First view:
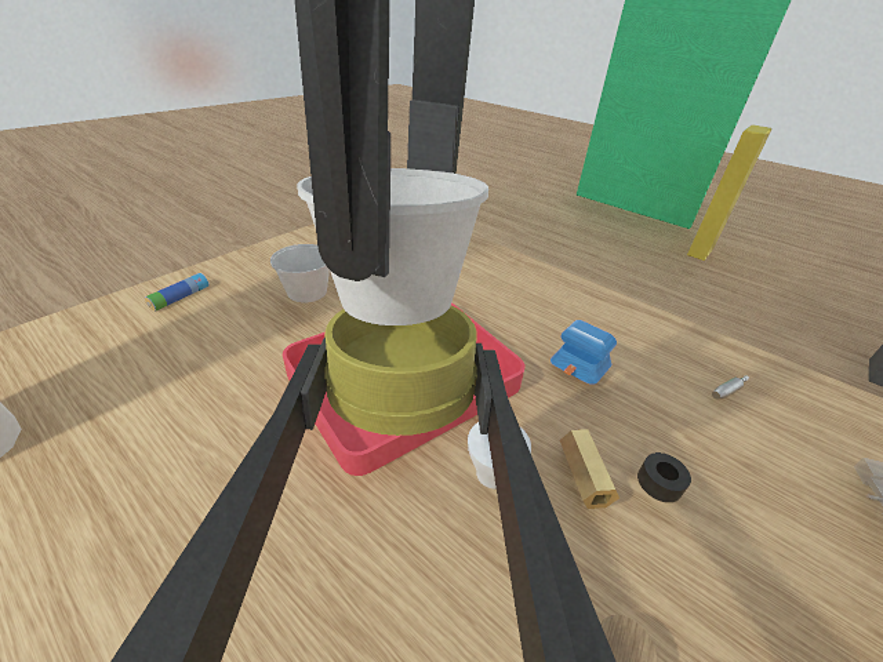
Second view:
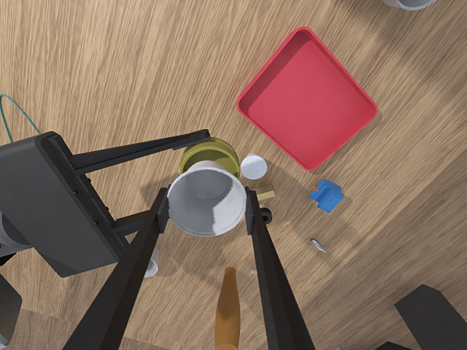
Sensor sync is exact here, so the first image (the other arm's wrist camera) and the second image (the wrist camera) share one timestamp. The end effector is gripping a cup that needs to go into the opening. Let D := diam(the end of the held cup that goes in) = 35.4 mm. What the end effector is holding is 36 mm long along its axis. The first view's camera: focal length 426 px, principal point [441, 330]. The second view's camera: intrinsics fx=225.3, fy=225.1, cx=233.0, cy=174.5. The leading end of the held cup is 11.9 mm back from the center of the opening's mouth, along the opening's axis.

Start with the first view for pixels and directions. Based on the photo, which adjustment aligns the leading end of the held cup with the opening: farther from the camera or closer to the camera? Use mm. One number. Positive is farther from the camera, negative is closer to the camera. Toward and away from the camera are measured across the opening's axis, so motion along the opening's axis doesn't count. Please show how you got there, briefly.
The first view: leading end at [397, 299], opening at [402, 327]
The second view: leading end at [207, 181], opening at [210, 175]
Let g be the gap along the axis, d the offset away from the first view's camera, and s the offset to the right in the first view
s ≈ -1.6 mm
In the first view it looks 9.2 mm out along the axis: 0.86 g + 0.51 d = 9.2
In the second view it looks -2.4 mm across the axis (right is positive): 0.93 d + 0.36 s = -2.4
Solving: g = 11.9 mm, d = -2.0 mm
Answer: 2.0
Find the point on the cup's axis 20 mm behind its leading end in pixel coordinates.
[396, 239]
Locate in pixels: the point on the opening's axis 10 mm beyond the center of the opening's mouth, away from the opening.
[402, 301]
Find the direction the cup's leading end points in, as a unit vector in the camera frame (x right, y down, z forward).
[-0.03, 0.87, 0.49]
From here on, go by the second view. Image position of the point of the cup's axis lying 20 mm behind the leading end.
[207, 192]
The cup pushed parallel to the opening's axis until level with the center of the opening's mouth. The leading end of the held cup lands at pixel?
[207, 174]
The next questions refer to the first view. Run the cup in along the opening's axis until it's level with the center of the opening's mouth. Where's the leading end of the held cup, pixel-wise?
[397, 330]
